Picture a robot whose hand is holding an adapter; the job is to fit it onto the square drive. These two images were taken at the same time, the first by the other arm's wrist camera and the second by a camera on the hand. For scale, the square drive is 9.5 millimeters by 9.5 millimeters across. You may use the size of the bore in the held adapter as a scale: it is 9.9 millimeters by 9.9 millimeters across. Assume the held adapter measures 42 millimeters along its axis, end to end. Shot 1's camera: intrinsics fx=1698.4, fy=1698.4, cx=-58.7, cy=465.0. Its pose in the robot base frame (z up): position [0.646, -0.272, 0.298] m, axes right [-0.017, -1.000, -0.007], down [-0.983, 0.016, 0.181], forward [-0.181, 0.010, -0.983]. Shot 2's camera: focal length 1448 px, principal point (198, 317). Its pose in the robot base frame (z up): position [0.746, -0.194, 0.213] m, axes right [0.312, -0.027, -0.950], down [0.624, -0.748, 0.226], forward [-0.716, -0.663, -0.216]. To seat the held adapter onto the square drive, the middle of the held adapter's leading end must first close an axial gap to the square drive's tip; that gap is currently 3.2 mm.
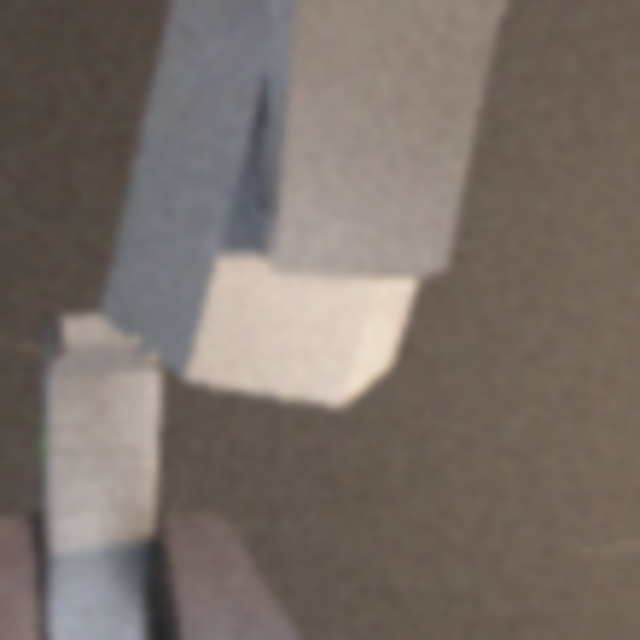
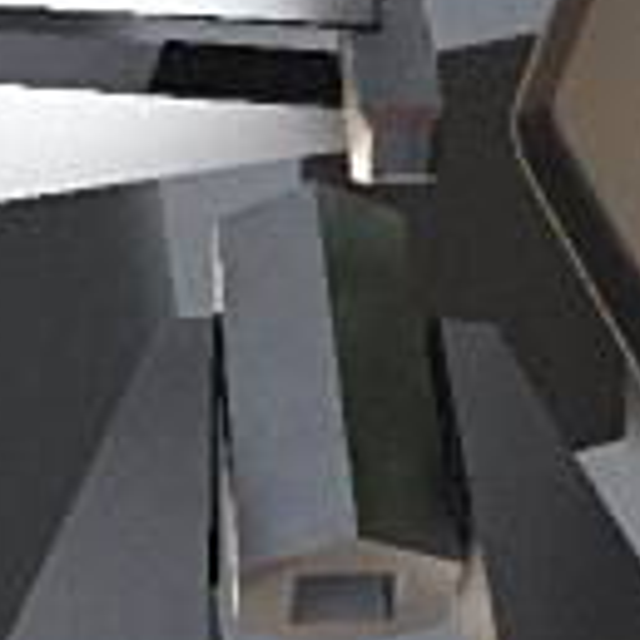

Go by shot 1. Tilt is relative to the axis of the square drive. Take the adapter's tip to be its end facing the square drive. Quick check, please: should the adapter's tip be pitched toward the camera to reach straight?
No
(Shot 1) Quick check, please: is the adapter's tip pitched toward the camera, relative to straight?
Yes
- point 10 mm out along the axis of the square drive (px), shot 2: (408, 210)
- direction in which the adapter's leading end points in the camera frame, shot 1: [-0.17, 0.88, 0.44]
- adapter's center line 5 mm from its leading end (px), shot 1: (261, 284)
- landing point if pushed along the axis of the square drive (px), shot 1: (242, 381)
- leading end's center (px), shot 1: (245, 344)
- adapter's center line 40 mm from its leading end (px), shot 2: (343, 578)
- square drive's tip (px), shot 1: (100, 330)
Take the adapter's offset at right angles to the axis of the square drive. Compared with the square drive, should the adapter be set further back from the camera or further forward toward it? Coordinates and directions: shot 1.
Further back
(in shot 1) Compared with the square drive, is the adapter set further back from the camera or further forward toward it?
Further forward
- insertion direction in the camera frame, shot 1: [0.02, 0.87, 0.49]
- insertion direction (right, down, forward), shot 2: [0.02, -0.66, 0.75]
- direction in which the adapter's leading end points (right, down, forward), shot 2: [-0.04, -0.79, 0.61]
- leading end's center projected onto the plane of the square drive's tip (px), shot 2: (305, 231)
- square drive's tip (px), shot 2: (399, 153)
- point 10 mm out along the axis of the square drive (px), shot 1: (103, 218)
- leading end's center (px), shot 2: (306, 249)
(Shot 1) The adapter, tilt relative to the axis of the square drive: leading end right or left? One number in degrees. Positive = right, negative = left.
-10
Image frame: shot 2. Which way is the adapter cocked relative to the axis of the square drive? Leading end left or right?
left
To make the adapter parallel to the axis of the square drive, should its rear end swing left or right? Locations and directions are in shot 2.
left
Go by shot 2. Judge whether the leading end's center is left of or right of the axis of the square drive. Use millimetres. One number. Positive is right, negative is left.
-11.0
